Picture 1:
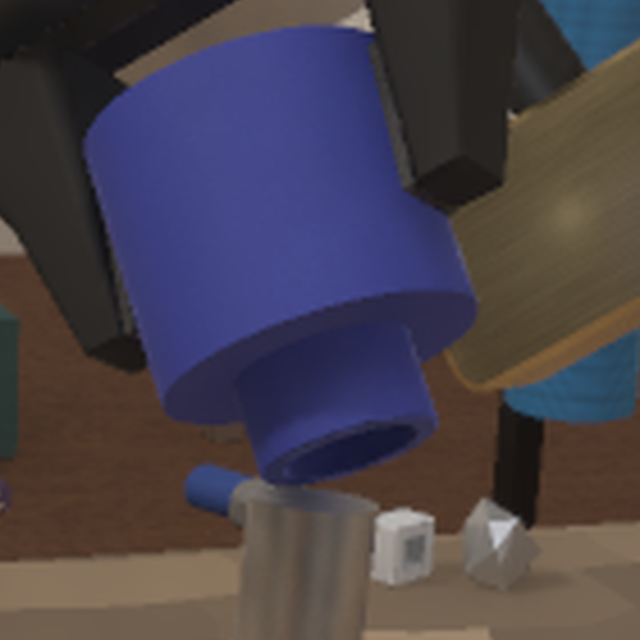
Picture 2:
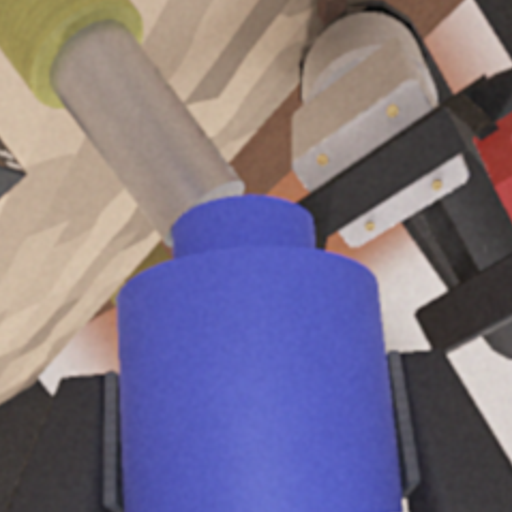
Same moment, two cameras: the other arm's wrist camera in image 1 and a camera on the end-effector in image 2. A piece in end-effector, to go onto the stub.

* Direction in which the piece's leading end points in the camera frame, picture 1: [0.29, 0.93, -0.22]
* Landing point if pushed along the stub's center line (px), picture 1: [344, 502]
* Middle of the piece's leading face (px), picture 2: [242, 230]
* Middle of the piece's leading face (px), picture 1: [350, 452]
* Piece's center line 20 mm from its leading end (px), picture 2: [251, 351]
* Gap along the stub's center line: 6.1 mm
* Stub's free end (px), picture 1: [314, 500]
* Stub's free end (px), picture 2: [204, 214]
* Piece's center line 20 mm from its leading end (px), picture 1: [301, 300]

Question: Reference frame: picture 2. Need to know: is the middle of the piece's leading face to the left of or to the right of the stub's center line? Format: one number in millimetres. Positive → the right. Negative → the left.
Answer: 3.4
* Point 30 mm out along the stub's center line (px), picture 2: [315, 364]
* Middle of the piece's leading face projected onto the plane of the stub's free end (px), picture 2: [219, 199]
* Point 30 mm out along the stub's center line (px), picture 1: [342, 250]

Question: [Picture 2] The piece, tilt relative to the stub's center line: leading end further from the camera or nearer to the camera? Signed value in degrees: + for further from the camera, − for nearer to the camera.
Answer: 16

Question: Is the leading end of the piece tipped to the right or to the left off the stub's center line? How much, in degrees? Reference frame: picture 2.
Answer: 30° right
